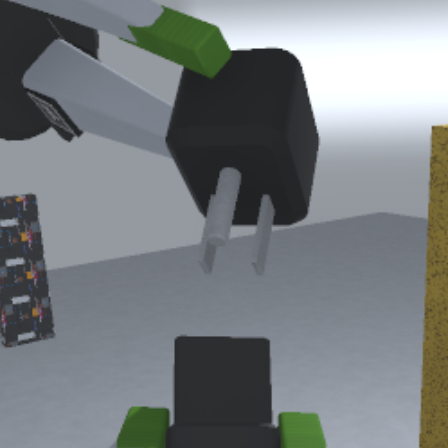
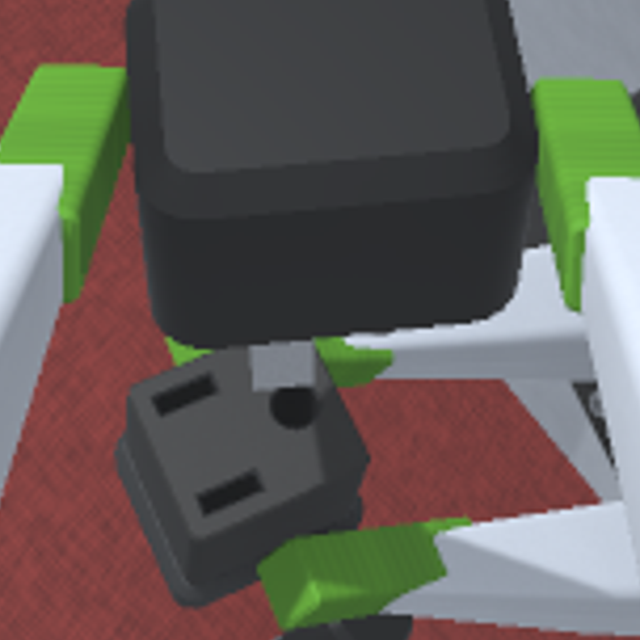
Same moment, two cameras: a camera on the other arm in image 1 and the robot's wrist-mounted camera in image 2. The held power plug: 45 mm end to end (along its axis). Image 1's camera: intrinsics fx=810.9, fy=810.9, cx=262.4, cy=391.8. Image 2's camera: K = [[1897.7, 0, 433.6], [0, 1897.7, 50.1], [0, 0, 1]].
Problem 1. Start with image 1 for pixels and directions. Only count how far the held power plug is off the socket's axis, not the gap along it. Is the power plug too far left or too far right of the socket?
right
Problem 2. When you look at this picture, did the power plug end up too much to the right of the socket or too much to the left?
right
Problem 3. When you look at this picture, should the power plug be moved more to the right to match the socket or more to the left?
left
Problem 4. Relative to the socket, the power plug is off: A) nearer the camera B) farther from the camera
A
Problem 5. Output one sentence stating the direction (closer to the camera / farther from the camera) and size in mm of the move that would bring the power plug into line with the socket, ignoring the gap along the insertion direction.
Move it 8 mm farther from the camera.
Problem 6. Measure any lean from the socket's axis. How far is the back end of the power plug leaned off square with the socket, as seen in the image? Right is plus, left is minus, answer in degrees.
10.6°
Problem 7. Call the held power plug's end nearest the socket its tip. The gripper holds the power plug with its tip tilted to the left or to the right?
The tip is tilted to the left.
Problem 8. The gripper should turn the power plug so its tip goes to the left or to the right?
So the tip goes to the right.
